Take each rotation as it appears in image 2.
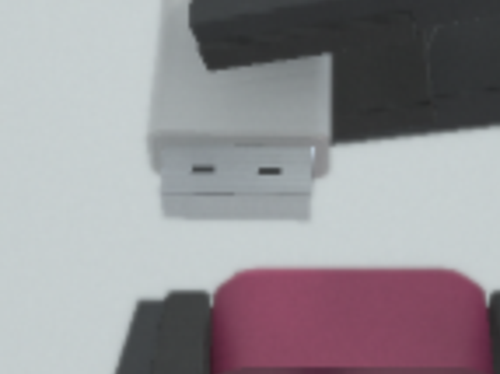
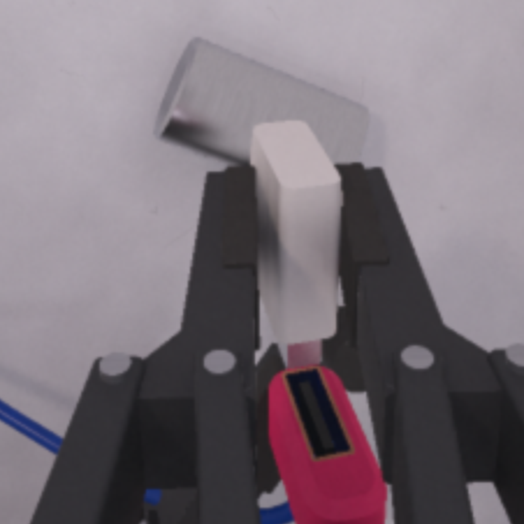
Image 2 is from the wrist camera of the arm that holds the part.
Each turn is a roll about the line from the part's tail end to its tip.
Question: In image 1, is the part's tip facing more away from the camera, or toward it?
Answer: Toward
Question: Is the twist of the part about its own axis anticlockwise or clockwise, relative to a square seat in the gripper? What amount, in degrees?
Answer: 13° anticlockwise
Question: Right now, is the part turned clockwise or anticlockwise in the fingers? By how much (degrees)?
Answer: 13° anticlockwise
